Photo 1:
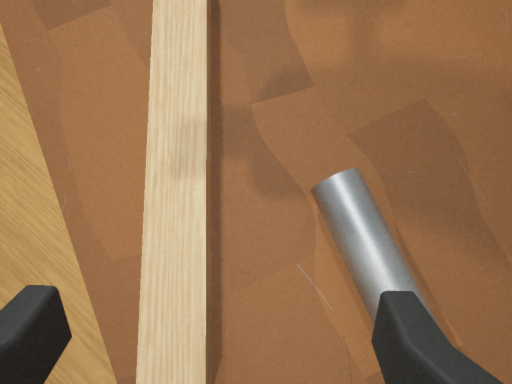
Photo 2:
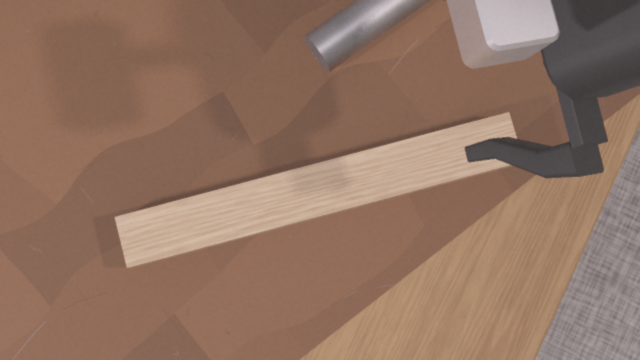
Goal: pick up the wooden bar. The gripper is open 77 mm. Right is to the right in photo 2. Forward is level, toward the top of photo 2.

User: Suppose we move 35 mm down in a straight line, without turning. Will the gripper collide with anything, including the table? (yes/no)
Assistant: no
